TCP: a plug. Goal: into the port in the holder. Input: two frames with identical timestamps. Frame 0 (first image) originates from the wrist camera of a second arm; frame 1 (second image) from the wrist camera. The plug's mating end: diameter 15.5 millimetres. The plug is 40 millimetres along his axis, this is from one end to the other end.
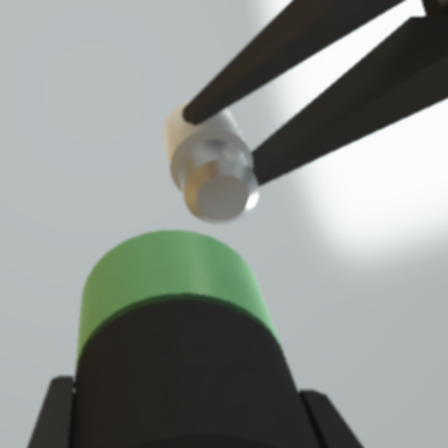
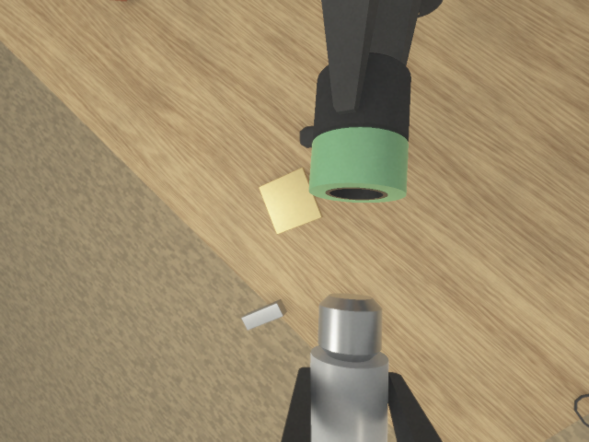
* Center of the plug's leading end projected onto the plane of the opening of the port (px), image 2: x=357, y=183
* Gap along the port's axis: 28.8 mm
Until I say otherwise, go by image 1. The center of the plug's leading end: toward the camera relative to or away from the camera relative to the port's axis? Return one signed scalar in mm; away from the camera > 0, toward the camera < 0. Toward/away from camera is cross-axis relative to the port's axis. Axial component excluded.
-0.6
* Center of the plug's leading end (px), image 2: x=350, y=296
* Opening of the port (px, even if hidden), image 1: x=170, y=307
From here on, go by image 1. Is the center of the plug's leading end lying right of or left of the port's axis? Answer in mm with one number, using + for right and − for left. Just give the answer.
13.8
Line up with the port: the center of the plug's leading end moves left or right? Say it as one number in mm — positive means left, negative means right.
13.8
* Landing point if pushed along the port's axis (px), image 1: x=255, y=287
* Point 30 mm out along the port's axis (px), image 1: x=157, y=212
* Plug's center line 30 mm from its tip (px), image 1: x=200, y=137
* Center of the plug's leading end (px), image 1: x=222, y=198
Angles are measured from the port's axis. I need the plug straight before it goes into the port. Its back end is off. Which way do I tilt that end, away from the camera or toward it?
Away from the camera.
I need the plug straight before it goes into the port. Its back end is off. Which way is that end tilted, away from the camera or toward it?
Toward the camera.
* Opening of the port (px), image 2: x=355, y=194
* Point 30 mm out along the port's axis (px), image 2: x=350, y=294
